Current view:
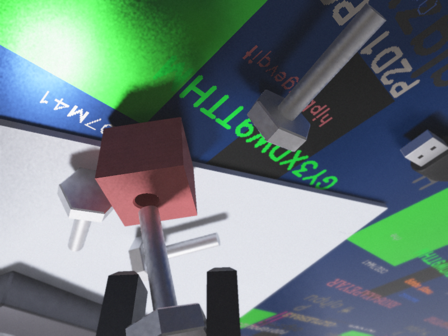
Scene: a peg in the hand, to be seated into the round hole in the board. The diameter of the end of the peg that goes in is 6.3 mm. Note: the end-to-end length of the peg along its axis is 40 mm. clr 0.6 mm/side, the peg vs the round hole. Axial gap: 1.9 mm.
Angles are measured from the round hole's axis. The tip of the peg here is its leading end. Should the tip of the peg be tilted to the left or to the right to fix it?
The tip should be tilted to the right.
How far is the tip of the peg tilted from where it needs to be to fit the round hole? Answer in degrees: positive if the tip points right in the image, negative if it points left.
-9°
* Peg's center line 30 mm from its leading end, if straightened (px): (145, 308)
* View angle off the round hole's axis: 54°
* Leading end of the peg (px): (148, 211)
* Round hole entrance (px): (147, 201)
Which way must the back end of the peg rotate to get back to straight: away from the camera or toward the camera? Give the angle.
Away from the camera, 2°
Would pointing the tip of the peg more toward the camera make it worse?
No
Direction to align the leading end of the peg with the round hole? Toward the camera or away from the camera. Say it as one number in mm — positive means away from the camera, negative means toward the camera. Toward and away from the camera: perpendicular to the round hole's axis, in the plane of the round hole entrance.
-3
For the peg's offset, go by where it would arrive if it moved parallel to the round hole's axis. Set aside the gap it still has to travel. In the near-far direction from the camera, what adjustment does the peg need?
Move it nearer the camera.
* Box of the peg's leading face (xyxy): [138, 205, 158, 217]
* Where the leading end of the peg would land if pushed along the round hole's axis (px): (148, 206)
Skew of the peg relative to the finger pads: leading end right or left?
Left
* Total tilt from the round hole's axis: 10°
